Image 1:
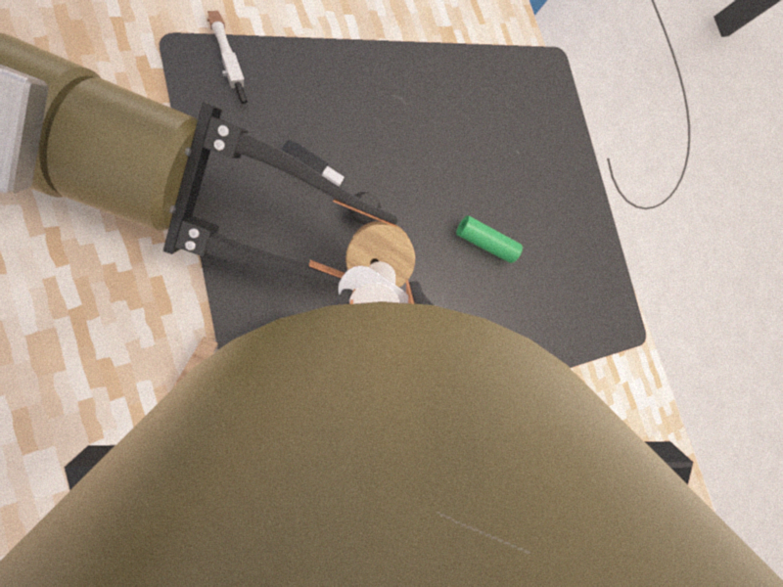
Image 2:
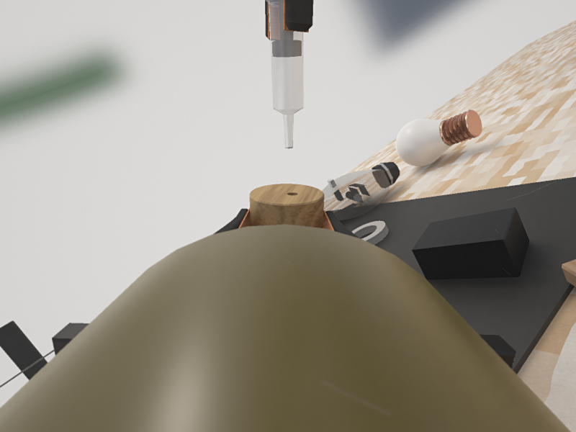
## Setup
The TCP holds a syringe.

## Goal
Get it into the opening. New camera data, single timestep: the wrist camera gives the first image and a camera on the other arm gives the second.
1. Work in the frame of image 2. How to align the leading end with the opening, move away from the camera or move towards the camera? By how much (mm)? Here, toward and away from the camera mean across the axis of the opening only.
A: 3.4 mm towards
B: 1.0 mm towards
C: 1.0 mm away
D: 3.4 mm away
A

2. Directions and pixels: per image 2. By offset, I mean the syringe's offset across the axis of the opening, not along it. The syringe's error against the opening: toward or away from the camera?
Away

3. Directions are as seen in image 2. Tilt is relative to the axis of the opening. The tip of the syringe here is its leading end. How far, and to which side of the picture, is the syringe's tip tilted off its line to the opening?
2° to the right

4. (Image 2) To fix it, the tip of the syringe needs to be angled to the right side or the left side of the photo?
It needs to be angled to the left side.

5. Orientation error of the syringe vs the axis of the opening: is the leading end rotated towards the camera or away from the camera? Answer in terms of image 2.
away

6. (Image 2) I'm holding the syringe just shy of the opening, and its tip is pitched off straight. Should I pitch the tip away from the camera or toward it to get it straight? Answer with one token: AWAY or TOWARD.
TOWARD
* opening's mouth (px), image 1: (374, 263)
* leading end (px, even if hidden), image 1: (381, 270)
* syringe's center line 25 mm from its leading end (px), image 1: (379, 278)
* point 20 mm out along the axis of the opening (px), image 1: (374, 269)
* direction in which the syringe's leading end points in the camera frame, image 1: [0.02, -0.23, 0.97]
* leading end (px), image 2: (289, 147)
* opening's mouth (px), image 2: (292, 193)
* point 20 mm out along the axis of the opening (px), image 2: (292, 158)
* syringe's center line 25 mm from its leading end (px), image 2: (288, 98)
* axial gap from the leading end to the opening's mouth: 25.2 mm
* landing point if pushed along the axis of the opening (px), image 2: (288, 192)
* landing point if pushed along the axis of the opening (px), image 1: (381, 262)
